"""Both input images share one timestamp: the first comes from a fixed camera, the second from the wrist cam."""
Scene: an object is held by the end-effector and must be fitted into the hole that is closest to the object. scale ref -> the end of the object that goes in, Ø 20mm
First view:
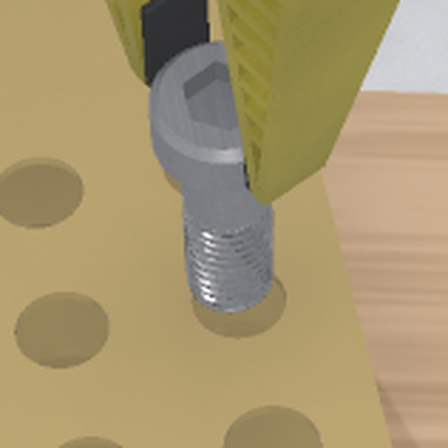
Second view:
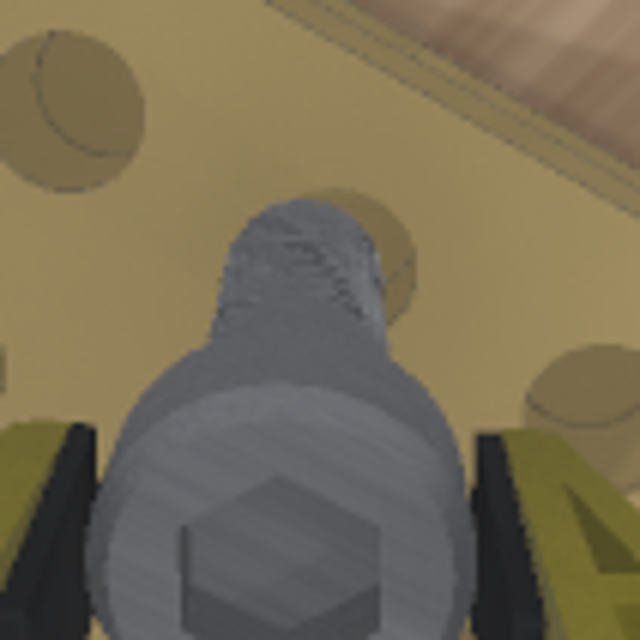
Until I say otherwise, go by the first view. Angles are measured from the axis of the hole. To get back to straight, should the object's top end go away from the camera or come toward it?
Away

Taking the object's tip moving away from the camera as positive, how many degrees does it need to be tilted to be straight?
-5.3°

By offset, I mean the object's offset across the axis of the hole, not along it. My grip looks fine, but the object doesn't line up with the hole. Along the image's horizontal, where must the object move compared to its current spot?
To the right of it.

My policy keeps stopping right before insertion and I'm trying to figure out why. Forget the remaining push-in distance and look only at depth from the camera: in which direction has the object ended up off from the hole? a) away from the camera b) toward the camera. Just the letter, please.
a
